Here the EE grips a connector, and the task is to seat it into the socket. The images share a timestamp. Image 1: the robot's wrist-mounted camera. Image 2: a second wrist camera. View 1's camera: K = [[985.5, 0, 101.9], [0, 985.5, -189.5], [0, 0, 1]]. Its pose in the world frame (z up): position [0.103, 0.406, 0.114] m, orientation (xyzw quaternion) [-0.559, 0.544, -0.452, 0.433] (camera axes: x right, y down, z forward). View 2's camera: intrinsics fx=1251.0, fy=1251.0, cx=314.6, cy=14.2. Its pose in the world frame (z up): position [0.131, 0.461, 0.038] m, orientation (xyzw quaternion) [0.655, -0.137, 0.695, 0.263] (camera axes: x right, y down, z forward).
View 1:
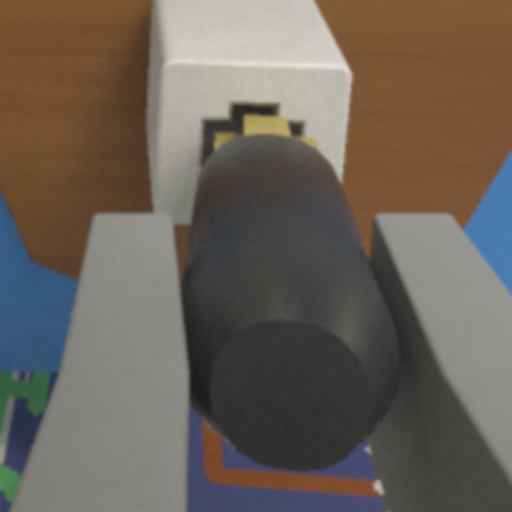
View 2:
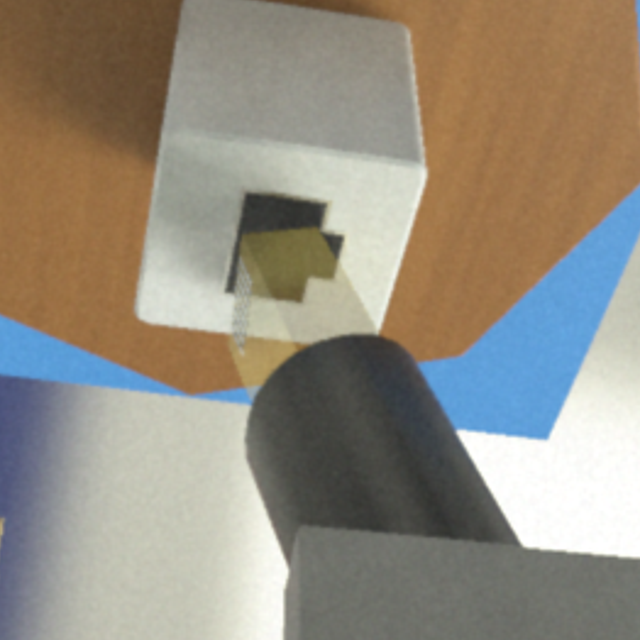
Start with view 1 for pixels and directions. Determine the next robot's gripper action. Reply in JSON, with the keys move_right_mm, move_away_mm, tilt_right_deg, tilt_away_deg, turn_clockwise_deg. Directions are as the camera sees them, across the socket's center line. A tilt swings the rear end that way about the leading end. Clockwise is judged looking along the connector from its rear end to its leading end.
{"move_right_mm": -1.0, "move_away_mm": -0.3, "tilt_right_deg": 3, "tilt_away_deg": 19, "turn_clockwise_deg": 2}
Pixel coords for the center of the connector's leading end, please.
[264, 162]
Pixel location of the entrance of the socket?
[251, 147]
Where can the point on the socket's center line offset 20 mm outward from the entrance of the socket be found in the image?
[280, 255]
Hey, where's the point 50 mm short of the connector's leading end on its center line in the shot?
[284, 351]
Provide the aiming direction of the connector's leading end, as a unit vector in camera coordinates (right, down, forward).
[0.14, 0.09, 0.99]
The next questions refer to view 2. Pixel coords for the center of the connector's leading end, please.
[271, 285]
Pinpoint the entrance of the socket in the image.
[274, 248]
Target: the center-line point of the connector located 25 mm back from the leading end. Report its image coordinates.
[380, 512]
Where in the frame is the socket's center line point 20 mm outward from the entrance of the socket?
[268, 440]
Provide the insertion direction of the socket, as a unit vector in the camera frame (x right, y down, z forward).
[0.00, -0.54, 0.84]
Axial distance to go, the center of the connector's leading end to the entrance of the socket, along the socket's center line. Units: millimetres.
3.3 mm
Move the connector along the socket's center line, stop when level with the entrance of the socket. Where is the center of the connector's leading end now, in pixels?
[272, 258]
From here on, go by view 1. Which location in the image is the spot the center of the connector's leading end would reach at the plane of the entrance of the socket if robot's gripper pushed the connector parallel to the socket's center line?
[260, 147]
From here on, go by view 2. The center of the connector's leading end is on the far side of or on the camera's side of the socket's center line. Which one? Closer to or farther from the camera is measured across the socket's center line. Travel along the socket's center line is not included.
far side
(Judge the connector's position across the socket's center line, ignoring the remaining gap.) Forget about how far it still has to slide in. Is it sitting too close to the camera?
No
